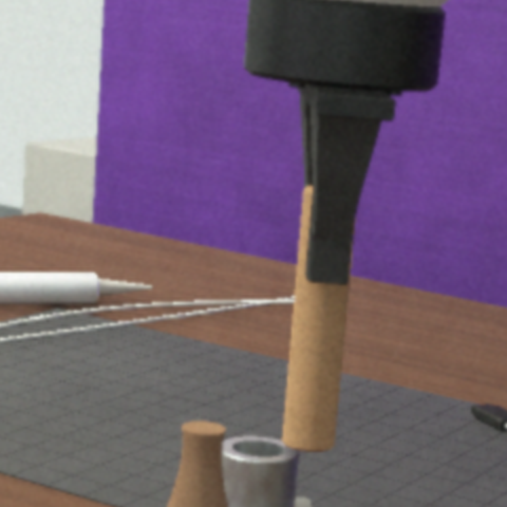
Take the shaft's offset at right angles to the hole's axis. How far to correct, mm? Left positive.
15.3 mm
